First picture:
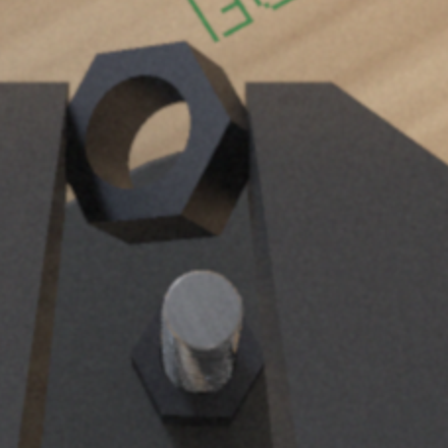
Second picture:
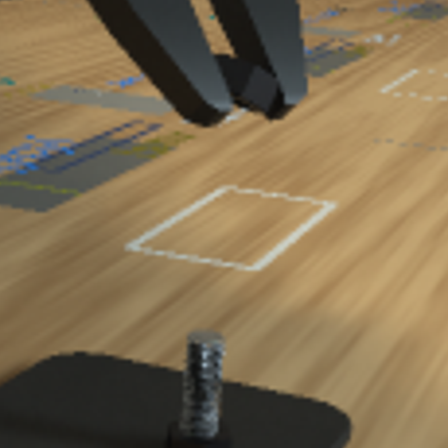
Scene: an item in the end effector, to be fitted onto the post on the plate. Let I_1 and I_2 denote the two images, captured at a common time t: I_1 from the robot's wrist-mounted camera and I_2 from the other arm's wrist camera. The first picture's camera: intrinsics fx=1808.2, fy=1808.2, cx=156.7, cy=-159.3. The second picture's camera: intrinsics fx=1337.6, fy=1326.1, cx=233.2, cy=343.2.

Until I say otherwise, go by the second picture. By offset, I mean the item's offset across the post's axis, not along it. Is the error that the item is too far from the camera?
Yes
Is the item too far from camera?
Yes
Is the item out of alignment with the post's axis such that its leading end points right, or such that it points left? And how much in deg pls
left, 20 degrees
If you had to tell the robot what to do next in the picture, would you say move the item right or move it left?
I'd say move it left.
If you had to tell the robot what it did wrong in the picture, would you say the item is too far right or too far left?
I'd say it's too far right.
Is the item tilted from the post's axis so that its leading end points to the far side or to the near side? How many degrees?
near side, 19 degrees
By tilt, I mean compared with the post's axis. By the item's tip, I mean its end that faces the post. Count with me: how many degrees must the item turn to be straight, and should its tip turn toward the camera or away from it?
19 degrees, away from the camera.
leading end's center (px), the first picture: x=179, y=157
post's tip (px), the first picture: x=202, y=308
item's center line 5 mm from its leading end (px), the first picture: x=137, y=131
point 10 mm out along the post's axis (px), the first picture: x=206, y=274
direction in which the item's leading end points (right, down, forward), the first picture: [0.46, 0.41, 0.79]
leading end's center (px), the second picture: x=233, y=100
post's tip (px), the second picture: x=205, y=336
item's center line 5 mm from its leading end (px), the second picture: x=247, y=68
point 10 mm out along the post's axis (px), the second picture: x=210, y=274
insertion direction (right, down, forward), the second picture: [-0.07, 0.93, 0.35]
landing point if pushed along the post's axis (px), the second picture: x=216, y=333
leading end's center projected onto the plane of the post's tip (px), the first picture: x=173, y=310
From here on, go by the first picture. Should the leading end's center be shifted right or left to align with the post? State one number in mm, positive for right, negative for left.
2.2
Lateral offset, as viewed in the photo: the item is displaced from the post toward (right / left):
Left
